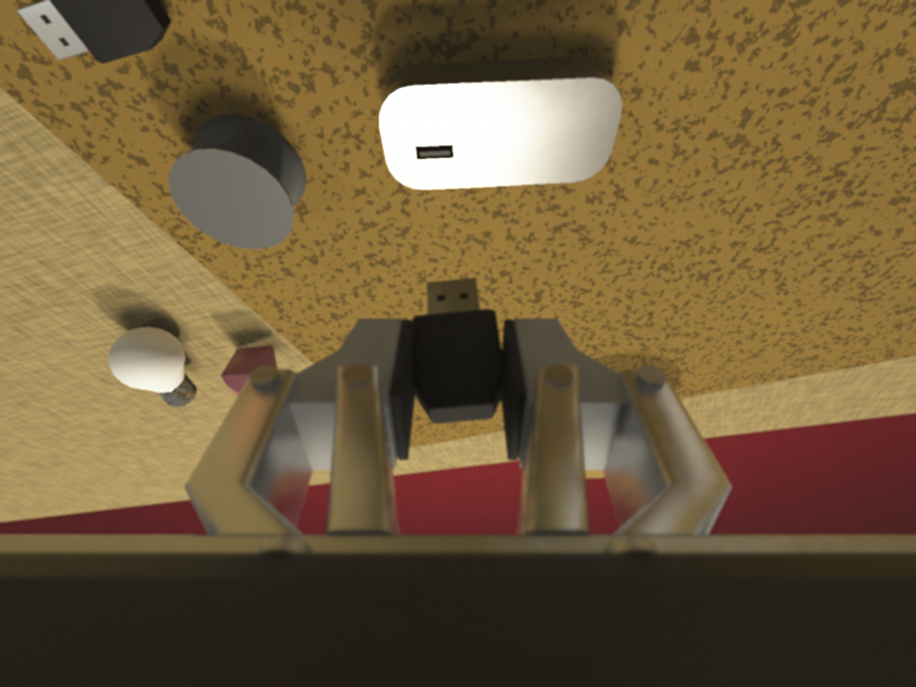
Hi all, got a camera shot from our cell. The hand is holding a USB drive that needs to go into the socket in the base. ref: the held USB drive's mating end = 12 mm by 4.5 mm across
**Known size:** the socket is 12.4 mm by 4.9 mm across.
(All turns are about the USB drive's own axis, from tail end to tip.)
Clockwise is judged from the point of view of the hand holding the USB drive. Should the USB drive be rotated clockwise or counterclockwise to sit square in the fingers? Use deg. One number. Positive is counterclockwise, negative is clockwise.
-4

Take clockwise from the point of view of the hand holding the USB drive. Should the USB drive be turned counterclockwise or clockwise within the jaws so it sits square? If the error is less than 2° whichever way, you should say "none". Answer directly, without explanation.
Clockwise

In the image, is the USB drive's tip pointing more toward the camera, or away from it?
Away

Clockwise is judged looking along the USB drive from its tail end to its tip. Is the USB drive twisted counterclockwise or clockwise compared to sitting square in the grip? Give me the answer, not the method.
Counterclockwise
